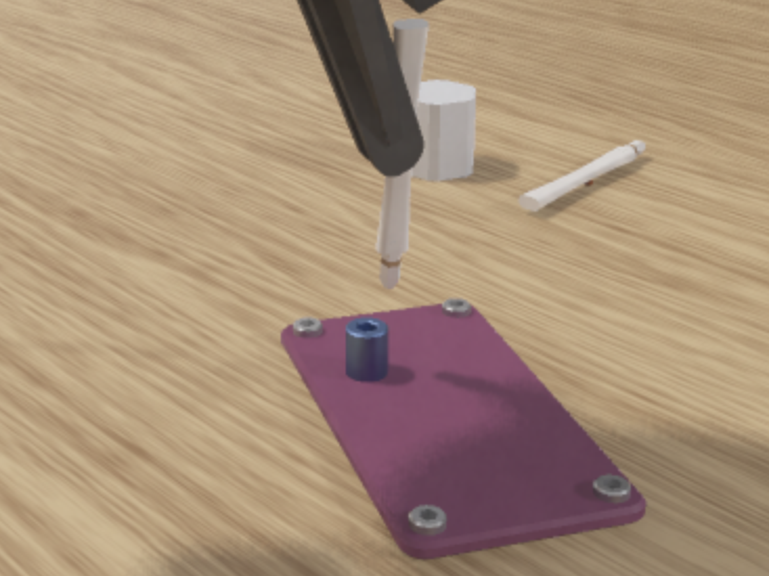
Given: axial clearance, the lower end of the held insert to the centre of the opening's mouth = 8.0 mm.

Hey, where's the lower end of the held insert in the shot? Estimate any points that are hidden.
[388, 286]
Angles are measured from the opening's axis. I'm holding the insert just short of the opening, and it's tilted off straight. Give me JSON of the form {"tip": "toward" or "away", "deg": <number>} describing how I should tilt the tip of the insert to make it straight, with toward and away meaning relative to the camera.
{"tip": "toward", "deg": 13}
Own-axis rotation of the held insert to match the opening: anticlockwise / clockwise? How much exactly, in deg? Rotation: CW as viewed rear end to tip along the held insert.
Hard to tell from this view: somewhere between 13° clockwise and 33° anticlockwise. I'd look again from closer, or from another side.
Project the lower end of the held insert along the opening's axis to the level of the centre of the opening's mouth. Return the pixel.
[388, 322]
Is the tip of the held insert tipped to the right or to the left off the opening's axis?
Left
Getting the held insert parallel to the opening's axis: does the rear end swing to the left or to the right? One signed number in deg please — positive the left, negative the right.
+3
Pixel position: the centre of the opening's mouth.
[367, 326]
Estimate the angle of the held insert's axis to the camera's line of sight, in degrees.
52
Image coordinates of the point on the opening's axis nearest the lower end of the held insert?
[367, 289]
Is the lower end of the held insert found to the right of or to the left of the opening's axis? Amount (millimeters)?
4 mm right
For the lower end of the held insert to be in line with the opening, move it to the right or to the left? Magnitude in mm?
4 mm left
